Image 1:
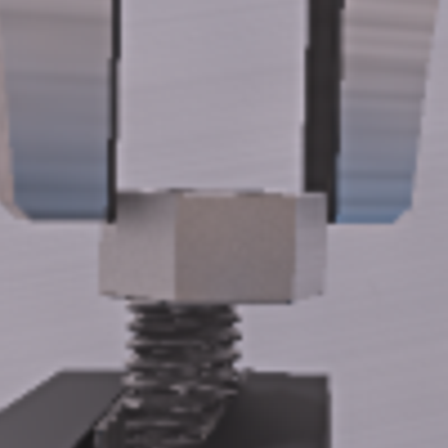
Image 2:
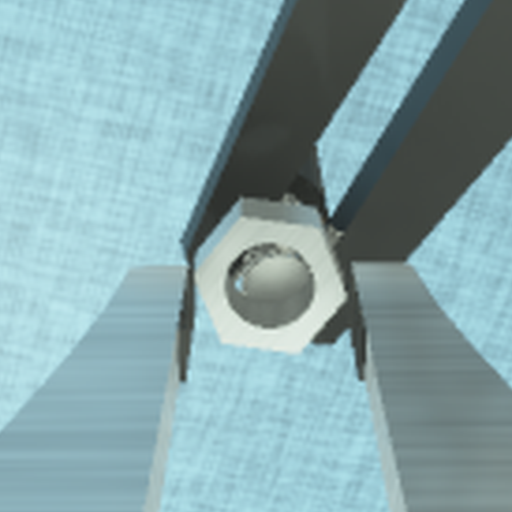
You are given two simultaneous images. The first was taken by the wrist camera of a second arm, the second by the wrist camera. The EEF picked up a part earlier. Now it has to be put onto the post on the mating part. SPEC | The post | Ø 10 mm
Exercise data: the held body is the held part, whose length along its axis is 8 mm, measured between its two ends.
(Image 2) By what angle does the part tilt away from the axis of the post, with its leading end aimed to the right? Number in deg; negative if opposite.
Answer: 0.0
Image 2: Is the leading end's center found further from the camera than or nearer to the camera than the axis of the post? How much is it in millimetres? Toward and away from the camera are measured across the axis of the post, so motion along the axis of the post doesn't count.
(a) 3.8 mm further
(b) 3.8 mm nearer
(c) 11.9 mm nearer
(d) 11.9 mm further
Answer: b
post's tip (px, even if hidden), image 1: [185, 293]
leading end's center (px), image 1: [214, 295]
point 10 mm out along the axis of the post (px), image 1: [188, 173]
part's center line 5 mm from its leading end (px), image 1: [216, 234]
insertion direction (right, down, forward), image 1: [-0.03, 1.00, 0.01]
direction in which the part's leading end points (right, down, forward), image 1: [-0.03, 1.00, 0.01]
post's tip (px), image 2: [279, 290]
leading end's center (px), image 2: [269, 262]
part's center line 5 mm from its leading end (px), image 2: [269, 276]
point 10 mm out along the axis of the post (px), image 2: [280, 320]
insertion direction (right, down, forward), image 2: [0.04, -0.23, 0.97]
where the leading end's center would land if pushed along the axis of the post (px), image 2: [269, 261]
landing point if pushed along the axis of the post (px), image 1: [214, 297]
